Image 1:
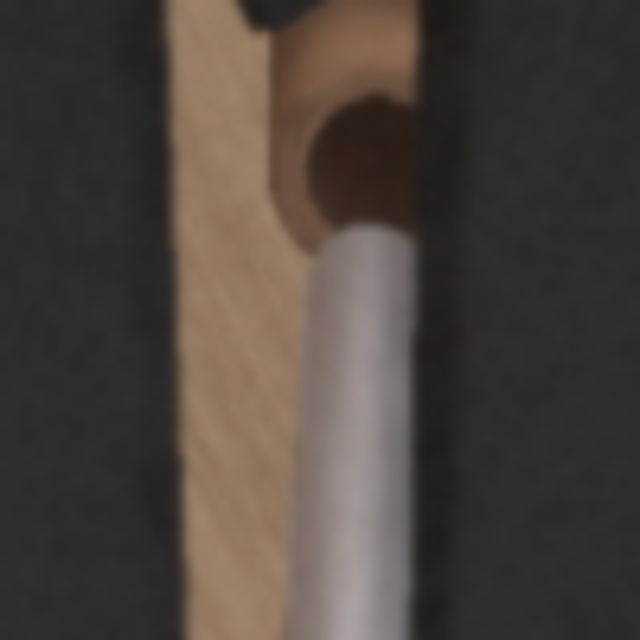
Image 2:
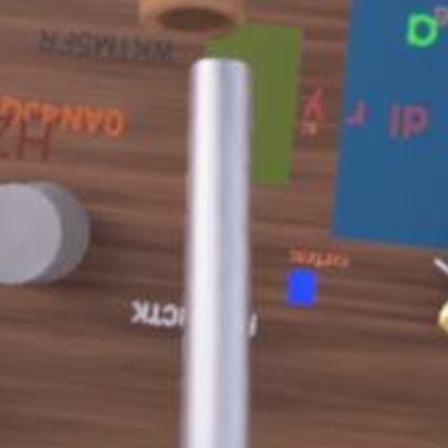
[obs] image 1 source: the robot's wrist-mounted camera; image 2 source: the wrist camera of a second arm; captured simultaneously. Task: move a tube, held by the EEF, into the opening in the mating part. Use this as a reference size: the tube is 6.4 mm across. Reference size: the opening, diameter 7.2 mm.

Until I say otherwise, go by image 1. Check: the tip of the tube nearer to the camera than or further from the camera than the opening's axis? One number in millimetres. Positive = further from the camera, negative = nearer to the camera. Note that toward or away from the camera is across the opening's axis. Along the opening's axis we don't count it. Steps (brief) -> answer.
Image 1: tip at [369, 290], opening at [375, 176]
Image 2: tip at [220, 69], opening at [191, 24]
Let g be the gap along the axis, d the offset away from image 1's camera, and s the offset to the right in image 1
s ≈ -0.6 mm
In image 1 it looks 5.1 mm out along the axis: 0.42 g + 0.91 d = 5.1
In image 2 it looks 4.7 mm out along the axis: 0.92 g + 0.16 d - 0.36 s = 4.7
Solving: g = 4.2 mm, d = 3.6 mm
So: 3.6
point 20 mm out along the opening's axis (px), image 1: [383, 379]
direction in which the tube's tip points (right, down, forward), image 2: [0.03, -0.94, 0.35]
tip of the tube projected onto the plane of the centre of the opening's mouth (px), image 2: [220, 31]
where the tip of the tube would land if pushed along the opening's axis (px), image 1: [367, 249]
